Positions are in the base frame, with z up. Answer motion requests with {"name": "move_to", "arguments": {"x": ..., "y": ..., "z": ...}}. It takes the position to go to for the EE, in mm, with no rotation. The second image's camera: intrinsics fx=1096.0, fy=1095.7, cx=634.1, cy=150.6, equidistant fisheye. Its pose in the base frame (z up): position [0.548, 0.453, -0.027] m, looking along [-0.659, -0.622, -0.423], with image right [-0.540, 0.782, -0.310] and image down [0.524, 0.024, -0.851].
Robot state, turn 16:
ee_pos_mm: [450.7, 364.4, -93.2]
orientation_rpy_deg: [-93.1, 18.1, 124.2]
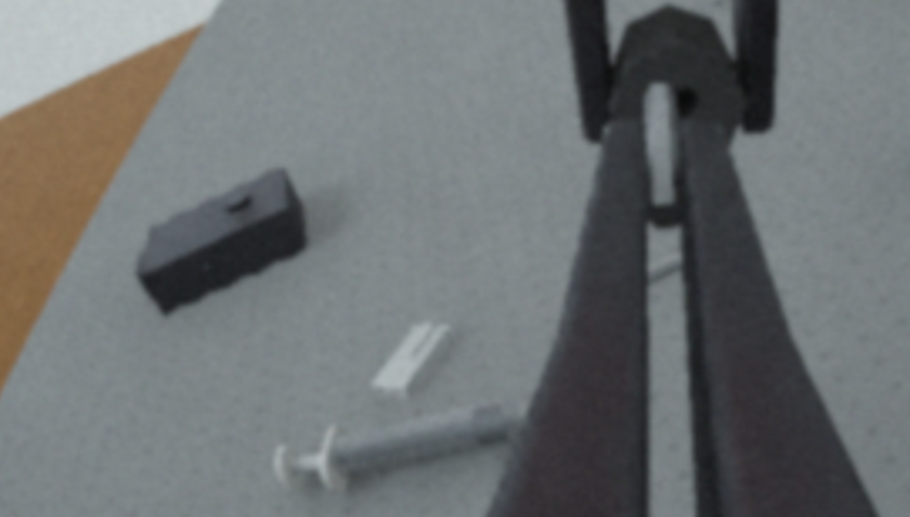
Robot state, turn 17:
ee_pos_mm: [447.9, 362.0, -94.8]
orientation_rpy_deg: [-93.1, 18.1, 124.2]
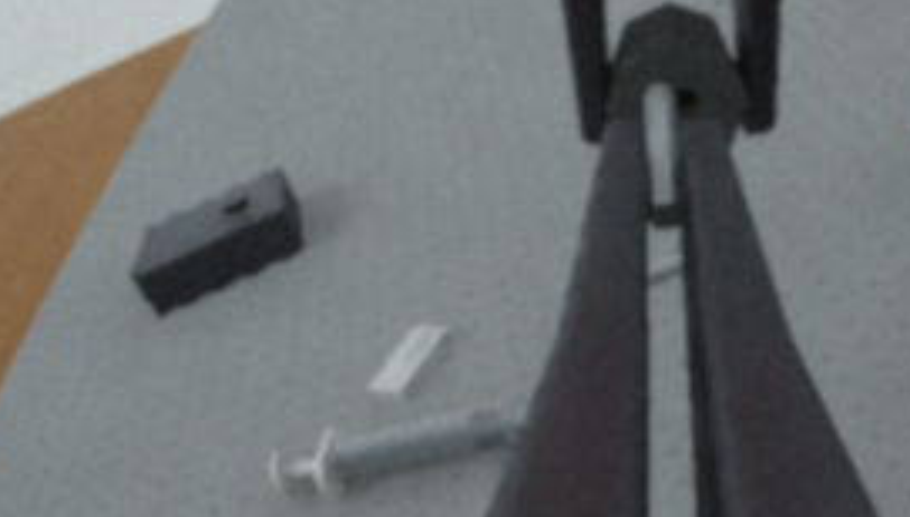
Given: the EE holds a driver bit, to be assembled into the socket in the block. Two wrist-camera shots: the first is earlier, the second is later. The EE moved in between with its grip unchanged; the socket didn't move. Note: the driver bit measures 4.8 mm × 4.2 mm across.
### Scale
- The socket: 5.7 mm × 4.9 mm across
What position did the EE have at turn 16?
[450.7, 364.4, -93.2]
